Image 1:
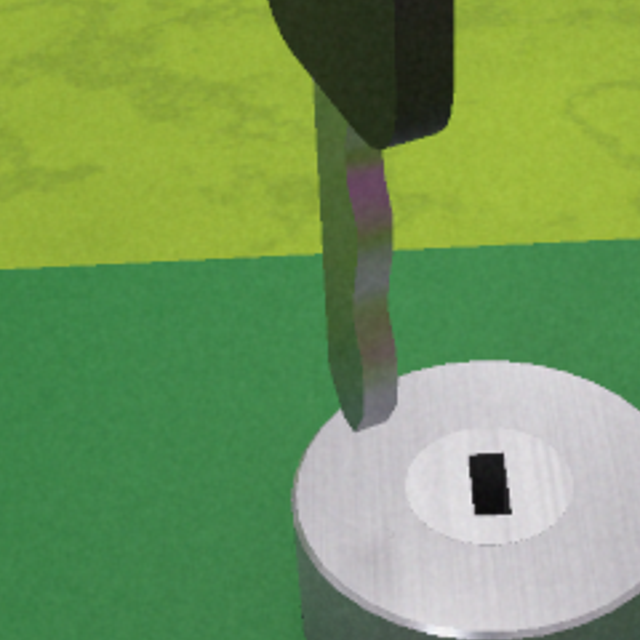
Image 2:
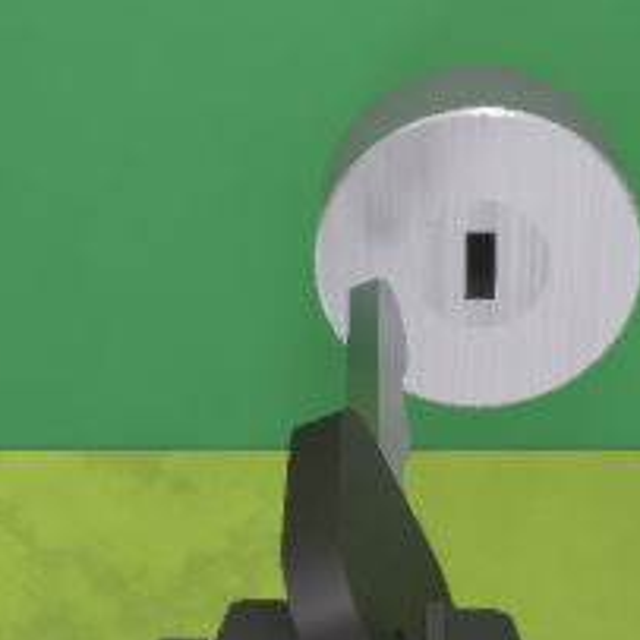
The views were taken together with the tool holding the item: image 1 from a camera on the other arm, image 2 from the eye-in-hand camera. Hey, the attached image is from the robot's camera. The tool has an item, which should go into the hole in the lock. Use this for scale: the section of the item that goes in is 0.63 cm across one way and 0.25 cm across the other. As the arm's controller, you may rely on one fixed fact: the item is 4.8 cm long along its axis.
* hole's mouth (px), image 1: x=489, y=484
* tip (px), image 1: x=365, y=418
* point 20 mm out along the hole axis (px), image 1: x=489, y=265
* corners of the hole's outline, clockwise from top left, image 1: x=467, y=454, x=503, y=452, x=512, y=514, x=474, y=517
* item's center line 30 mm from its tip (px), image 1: x=351, y=60
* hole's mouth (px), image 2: x=480, y=265
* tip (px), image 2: x=378, y=295
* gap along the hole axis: 6.7 mm
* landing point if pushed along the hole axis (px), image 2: x=379, y=261
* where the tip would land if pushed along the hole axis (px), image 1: x=368, y=487

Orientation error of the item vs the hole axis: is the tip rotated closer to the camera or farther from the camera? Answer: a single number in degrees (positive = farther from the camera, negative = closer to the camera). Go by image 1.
3

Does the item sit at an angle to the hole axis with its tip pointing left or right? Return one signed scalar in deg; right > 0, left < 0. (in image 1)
-1

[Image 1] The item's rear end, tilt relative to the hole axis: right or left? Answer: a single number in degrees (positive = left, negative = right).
-1

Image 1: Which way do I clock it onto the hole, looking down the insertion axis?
Clockwise

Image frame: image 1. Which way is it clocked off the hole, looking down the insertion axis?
Counterclockwise
